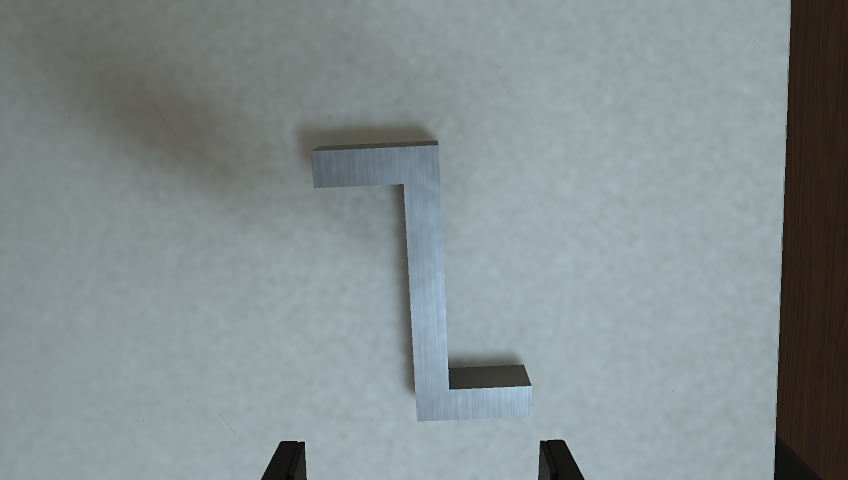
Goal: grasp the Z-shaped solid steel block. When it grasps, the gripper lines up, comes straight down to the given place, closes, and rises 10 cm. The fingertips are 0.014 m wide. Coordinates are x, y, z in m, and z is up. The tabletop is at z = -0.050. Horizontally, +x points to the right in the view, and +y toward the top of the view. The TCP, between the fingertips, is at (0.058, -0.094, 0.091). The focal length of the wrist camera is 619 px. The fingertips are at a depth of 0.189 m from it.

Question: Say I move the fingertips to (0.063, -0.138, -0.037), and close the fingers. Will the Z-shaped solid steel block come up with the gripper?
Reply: No.

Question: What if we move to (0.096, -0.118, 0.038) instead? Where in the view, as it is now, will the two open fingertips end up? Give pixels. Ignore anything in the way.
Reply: (426, 435) and (604, 434)

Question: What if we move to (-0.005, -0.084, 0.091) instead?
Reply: (93, 431) and (330, 430)

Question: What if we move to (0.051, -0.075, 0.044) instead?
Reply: (306, 340) and (498, 339)

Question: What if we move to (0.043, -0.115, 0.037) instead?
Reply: (293, 428) and (472, 427)

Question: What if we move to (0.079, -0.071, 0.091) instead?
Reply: (371, 389) and (611, 388)
